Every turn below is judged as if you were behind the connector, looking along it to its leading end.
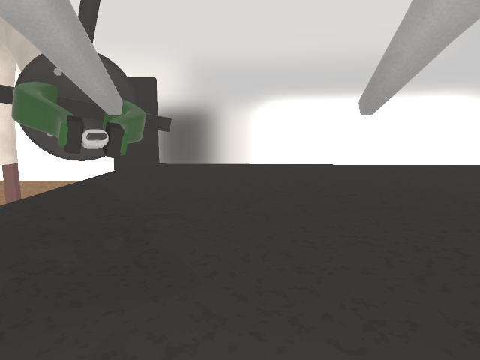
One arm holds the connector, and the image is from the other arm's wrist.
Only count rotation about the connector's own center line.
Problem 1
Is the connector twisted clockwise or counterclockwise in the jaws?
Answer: clockwise
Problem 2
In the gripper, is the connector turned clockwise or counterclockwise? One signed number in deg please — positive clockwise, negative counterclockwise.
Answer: 9
